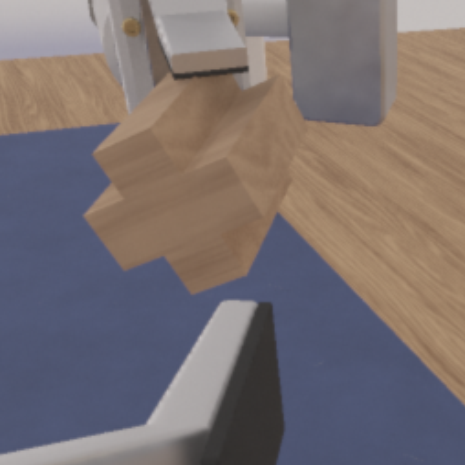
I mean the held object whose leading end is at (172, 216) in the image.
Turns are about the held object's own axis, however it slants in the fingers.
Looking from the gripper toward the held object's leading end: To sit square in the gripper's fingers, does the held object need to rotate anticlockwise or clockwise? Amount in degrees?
Anticlockwise, 26 deg

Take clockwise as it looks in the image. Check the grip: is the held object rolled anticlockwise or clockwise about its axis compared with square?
Anticlockwise

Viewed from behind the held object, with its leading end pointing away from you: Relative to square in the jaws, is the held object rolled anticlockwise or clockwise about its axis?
Clockwise

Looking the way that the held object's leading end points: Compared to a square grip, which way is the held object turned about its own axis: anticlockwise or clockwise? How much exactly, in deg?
Clockwise, 26 deg
